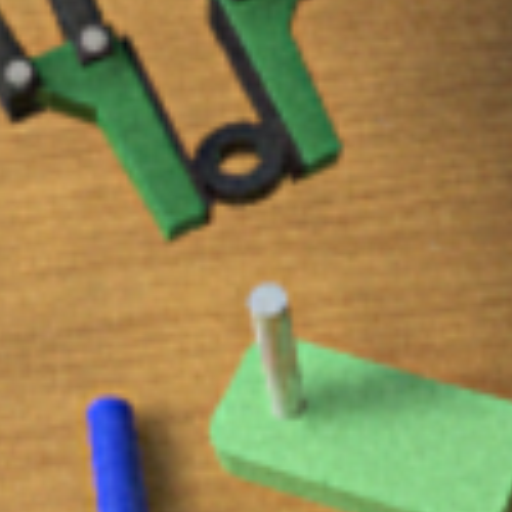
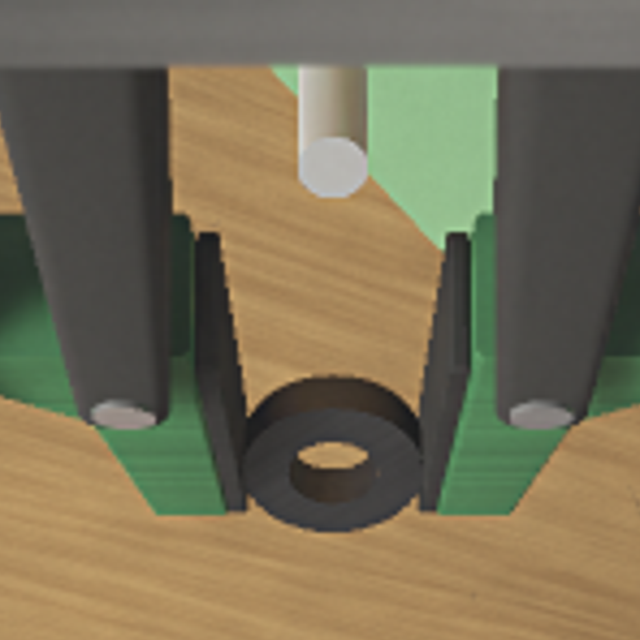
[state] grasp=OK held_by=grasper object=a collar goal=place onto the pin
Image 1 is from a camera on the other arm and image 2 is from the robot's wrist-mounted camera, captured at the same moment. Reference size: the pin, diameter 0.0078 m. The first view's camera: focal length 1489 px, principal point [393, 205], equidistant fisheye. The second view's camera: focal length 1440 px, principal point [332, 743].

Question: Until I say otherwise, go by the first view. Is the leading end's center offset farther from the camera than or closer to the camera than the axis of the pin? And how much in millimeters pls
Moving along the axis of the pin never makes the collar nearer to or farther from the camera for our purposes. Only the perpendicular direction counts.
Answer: 0 mm
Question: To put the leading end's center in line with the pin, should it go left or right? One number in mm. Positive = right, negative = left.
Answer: 0
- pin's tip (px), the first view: [267, 299]
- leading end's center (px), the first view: [242, 172]
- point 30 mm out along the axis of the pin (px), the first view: [249, 207]
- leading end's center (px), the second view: [332, 438]
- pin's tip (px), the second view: [332, 168]
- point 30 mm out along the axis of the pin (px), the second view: [332, 358]
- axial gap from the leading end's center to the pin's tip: 41 mm
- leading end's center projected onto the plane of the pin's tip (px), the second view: [332, 169]
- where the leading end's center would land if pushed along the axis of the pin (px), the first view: [268, 300]
